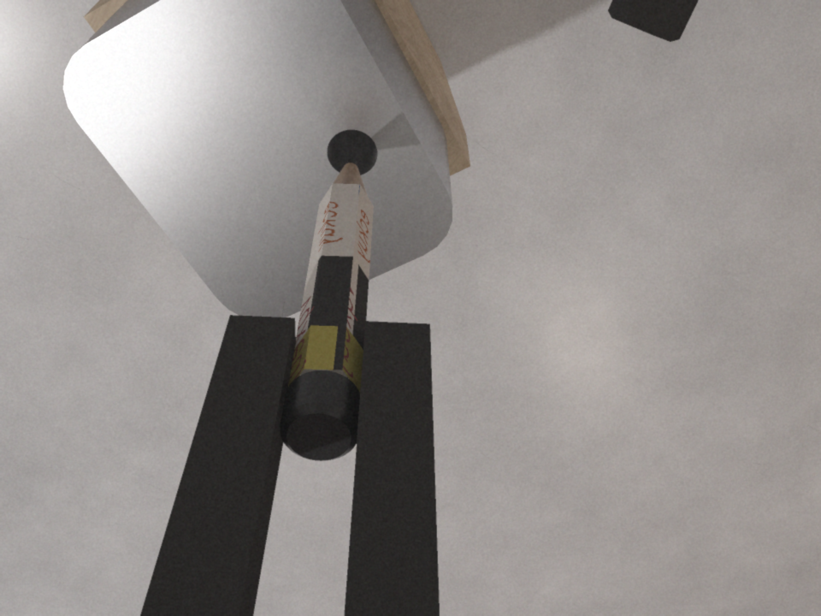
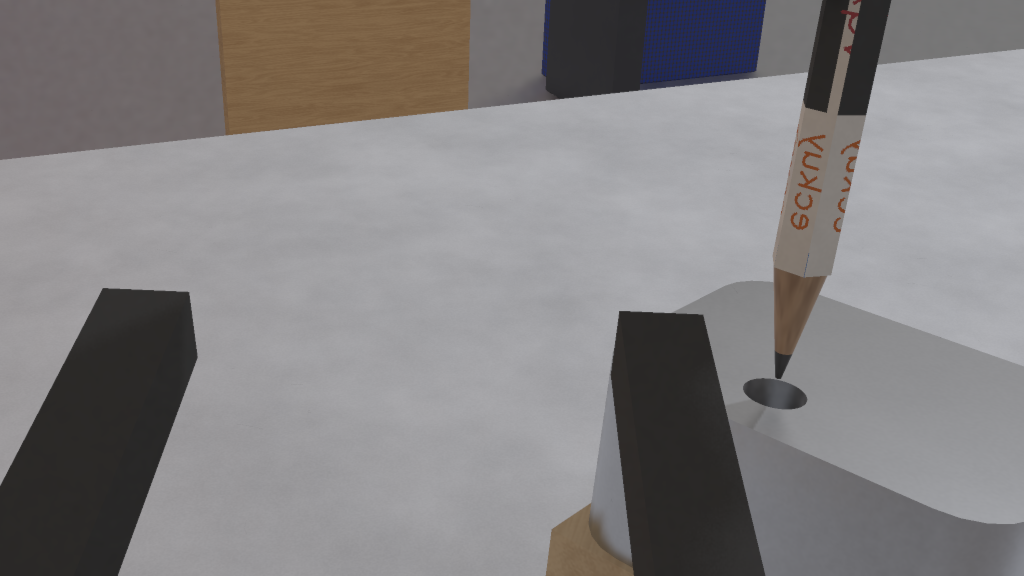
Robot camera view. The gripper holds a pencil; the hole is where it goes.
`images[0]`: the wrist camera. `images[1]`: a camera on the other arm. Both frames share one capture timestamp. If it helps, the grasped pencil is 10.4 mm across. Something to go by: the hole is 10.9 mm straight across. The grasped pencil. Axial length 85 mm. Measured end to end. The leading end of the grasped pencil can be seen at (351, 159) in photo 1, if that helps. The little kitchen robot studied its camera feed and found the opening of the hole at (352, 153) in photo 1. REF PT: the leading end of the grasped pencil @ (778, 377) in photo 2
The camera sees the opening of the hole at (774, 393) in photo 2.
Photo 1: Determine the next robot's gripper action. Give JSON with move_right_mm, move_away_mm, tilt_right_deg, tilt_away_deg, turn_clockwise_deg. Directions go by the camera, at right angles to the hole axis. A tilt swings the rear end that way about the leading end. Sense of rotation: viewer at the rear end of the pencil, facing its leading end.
{"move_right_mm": -0.1, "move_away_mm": 0.1, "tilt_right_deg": 0, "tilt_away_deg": 0, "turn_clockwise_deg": 0}
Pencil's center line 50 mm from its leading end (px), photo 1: (336, 289)
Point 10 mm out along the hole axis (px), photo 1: (349, 173)
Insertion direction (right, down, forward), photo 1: [0.00, -0.57, 0.82]
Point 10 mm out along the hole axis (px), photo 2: (785, 341)
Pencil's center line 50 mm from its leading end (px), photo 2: (838, 87)
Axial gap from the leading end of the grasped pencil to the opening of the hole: 3.1 mm
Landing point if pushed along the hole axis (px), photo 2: (774, 393)
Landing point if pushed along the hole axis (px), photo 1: (352, 153)
